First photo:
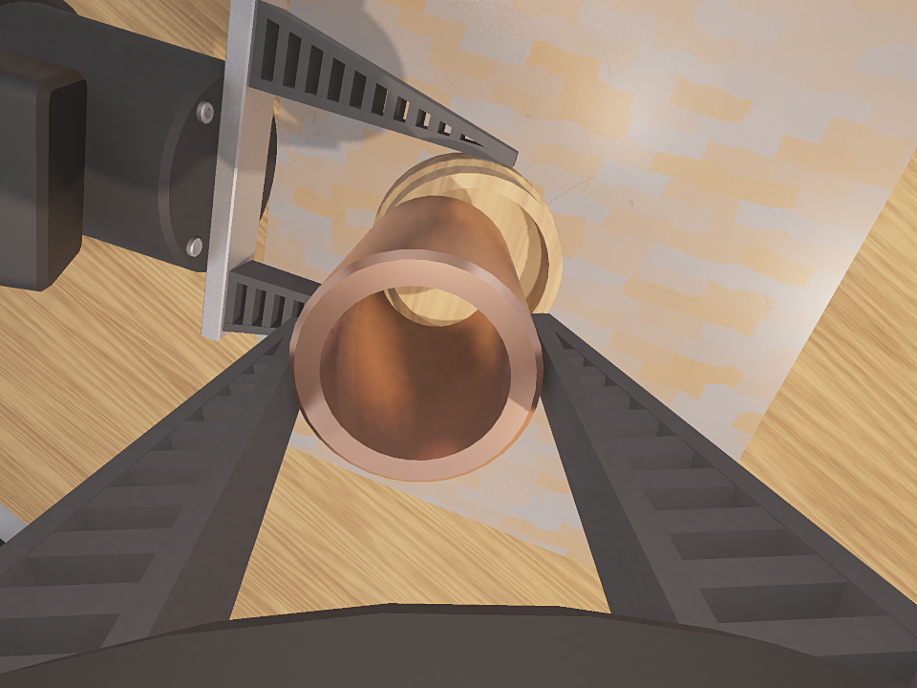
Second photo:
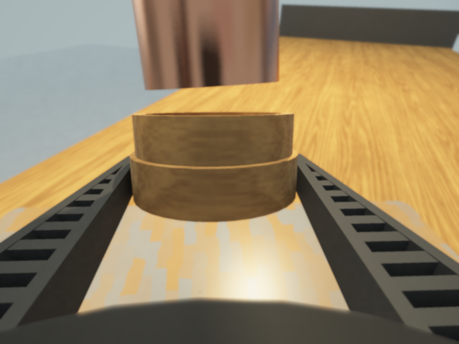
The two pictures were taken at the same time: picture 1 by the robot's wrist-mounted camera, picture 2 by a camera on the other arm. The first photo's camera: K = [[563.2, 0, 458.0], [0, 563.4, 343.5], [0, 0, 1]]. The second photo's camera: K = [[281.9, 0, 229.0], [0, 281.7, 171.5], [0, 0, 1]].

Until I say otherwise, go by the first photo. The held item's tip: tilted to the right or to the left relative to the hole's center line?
Right

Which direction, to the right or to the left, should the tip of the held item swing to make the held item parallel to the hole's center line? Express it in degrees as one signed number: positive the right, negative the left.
-3

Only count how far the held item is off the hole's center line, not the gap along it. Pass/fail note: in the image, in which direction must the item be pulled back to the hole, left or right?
Right

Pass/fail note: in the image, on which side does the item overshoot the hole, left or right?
Left

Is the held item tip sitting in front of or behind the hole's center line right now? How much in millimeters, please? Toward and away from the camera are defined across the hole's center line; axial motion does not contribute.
3 mm in front

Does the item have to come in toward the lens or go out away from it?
out

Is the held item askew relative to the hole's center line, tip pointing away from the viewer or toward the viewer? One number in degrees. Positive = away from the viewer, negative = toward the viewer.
5

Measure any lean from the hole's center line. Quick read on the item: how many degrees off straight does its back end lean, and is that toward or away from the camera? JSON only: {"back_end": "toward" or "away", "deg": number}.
{"back_end": "toward", "deg": 5}

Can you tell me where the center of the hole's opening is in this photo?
(467, 272)

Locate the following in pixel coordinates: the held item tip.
(436, 273)

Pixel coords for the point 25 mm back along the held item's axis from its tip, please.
(429, 306)

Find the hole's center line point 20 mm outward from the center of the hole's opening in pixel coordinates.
(474, 302)

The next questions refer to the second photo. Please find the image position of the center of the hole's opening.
(214, 113)

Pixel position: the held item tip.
(212, 85)

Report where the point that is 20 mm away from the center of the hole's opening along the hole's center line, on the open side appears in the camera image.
(213, 40)

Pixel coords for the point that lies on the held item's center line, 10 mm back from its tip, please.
(209, 43)

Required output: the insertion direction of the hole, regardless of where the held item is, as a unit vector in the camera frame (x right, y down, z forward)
[0.01, 0.97, 0.23]

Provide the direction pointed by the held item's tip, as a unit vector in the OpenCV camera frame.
[0.06, 0.95, 0.31]

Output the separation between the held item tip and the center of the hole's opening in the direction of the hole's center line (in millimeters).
7

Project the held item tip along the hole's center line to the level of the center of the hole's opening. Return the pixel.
(213, 114)

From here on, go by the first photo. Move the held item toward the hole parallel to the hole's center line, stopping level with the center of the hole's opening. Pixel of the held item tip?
(435, 263)
